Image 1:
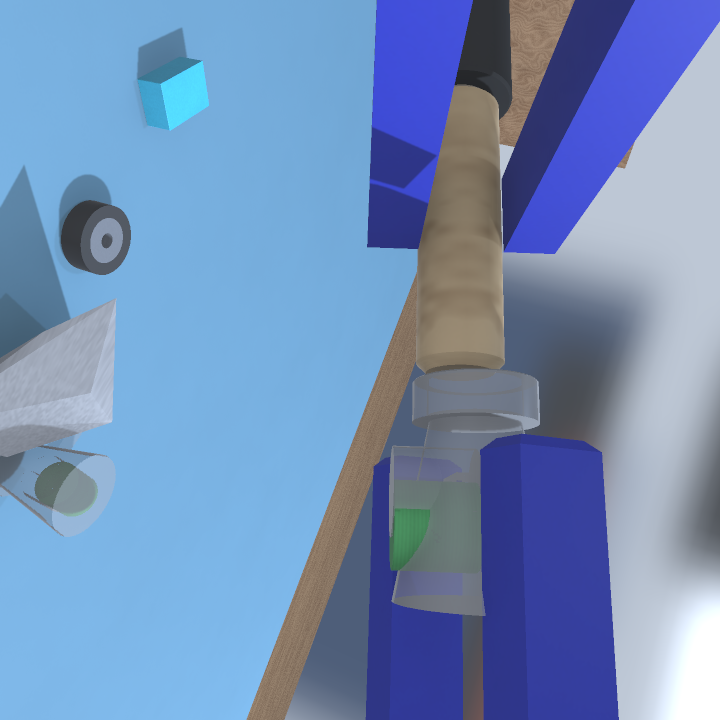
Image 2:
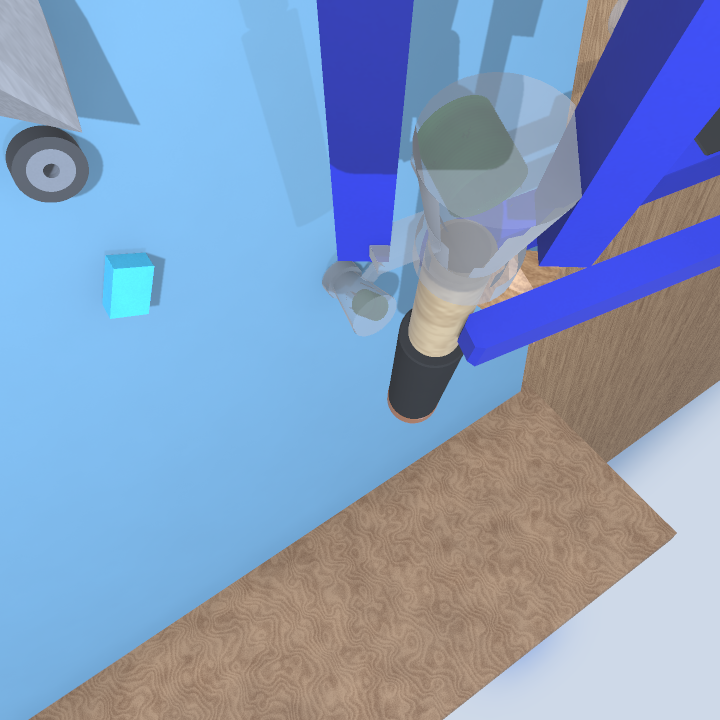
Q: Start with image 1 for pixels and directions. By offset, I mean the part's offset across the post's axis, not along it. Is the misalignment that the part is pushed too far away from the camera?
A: Yes
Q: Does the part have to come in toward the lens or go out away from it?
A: in
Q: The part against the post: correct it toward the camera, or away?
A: toward the camera
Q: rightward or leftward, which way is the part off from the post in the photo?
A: rightward
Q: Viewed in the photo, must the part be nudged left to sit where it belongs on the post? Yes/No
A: Yes
